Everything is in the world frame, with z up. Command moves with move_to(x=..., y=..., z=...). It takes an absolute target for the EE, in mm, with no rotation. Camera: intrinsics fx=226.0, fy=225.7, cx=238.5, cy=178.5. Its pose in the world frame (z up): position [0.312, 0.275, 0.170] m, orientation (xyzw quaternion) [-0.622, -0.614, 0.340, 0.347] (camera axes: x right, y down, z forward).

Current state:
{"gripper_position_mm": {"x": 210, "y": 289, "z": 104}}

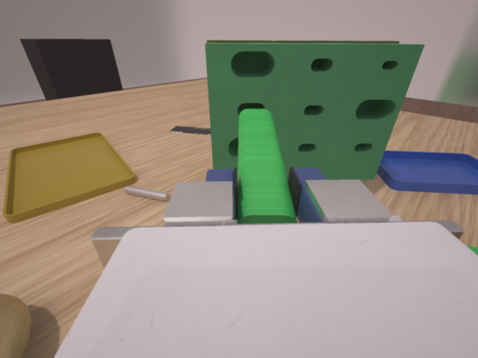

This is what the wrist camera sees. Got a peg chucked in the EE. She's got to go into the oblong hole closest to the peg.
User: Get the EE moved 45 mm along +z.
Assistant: move_to(x=210, y=289, z=149)
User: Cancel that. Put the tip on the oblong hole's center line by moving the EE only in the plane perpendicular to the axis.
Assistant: move_to(x=210, y=288, z=99)
